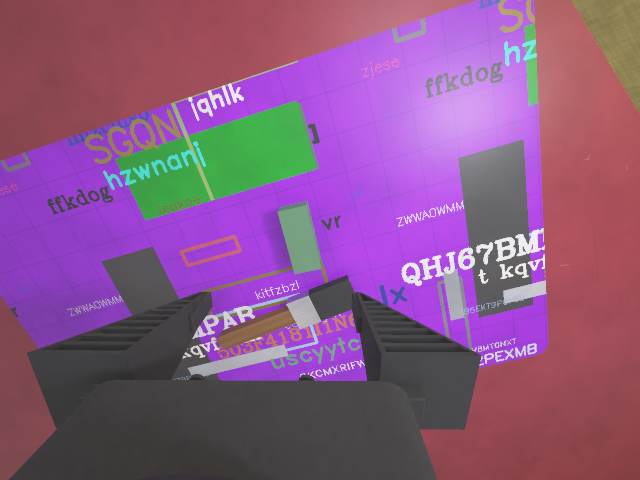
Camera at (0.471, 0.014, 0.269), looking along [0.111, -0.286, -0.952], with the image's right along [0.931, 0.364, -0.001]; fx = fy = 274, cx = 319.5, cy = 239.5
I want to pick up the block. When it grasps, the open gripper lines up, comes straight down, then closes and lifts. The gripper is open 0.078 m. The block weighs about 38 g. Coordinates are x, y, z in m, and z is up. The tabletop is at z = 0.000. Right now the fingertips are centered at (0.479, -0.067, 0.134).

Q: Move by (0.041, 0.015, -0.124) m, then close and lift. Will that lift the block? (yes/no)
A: no
